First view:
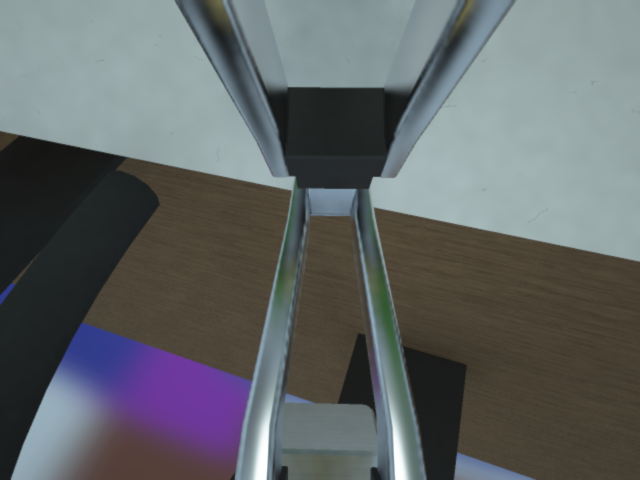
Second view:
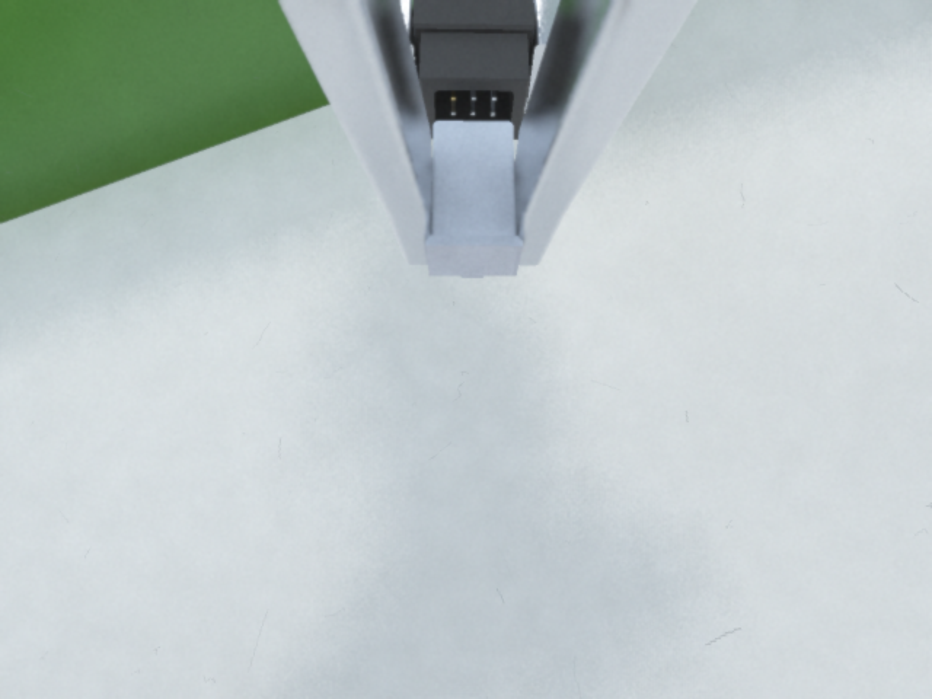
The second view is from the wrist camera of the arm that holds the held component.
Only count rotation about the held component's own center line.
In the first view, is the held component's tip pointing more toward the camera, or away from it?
Toward
